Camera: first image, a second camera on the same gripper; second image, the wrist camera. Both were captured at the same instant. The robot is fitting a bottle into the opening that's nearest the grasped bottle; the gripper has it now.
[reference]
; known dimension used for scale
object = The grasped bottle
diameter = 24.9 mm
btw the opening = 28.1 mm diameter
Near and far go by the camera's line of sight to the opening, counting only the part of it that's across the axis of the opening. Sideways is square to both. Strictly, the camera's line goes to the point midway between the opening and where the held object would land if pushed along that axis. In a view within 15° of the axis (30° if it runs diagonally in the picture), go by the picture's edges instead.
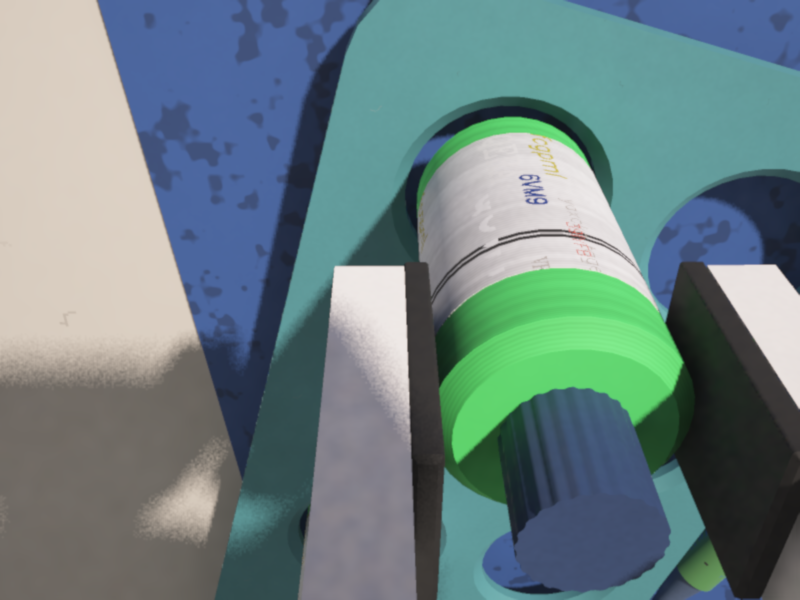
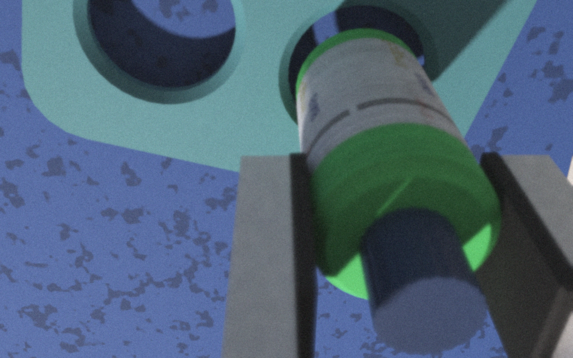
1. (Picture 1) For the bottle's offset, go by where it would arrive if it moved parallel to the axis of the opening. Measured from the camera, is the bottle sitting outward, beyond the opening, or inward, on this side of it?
Inward
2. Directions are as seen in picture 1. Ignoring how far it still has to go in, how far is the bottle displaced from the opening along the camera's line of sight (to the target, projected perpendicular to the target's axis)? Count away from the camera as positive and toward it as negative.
-1.4 mm
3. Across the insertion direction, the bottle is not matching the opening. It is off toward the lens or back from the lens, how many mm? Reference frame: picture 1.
Toward the lens, 1.4 mm.
